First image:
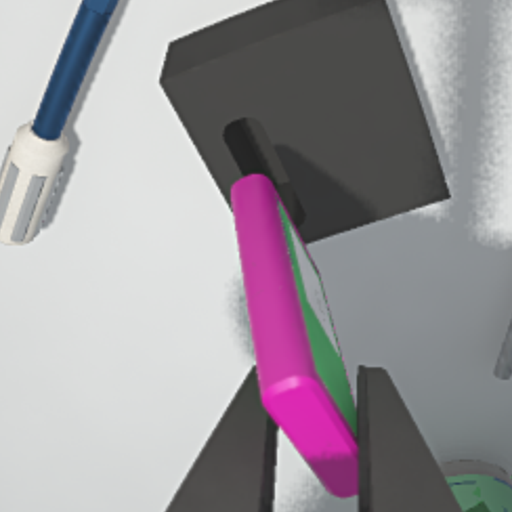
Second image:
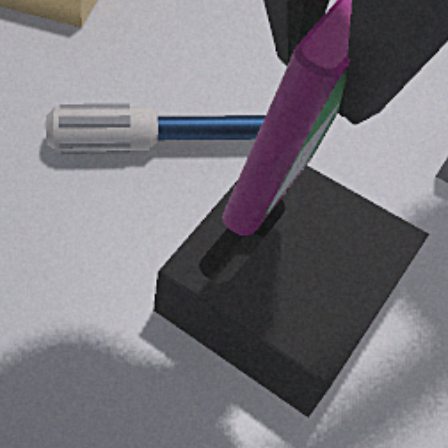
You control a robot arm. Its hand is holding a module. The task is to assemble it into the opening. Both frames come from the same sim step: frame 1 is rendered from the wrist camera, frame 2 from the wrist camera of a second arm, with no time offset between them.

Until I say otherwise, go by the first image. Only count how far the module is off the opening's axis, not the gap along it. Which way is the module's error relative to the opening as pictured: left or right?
Right
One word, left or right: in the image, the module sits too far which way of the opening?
right
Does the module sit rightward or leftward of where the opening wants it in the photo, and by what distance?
Rightward, 2.4 mm
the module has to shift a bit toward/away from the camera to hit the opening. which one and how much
away, 1.2 mm
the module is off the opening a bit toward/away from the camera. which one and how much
toward, 1.2 mm
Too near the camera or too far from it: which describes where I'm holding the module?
Too near the camera.
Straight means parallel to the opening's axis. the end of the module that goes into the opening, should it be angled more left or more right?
right
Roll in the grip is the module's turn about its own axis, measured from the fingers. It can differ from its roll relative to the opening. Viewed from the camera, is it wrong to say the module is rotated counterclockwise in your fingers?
No
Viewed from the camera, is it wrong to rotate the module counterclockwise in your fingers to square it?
Yes
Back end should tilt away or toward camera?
away
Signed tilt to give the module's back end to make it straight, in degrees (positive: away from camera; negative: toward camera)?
+2°
